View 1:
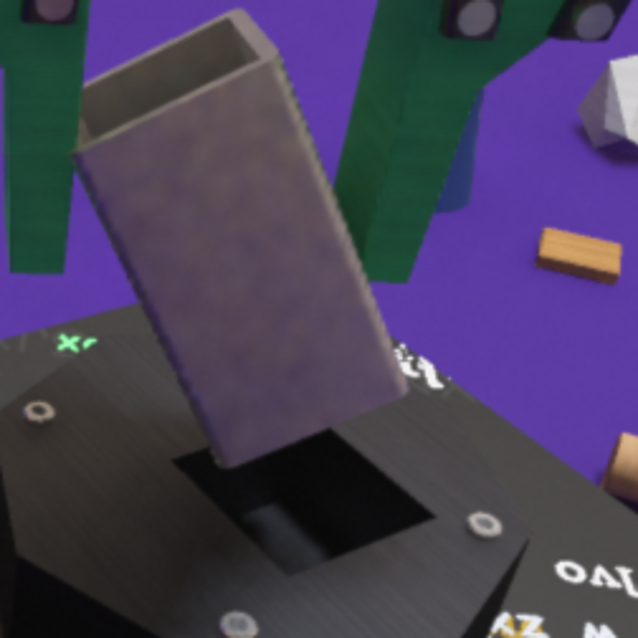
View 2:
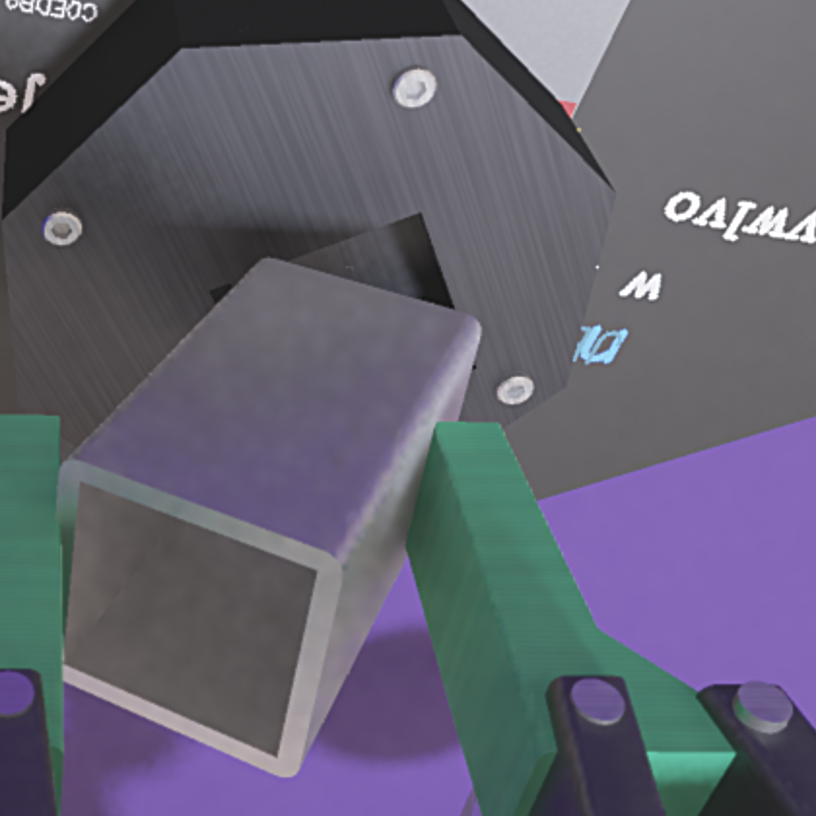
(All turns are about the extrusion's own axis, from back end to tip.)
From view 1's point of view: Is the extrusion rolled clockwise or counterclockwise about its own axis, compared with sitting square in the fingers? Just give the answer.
clockwise
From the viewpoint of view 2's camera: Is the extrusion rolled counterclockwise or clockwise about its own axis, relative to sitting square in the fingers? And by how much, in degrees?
2° clockwise
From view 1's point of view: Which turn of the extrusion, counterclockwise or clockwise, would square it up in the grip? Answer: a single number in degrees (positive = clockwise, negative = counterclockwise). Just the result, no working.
-2
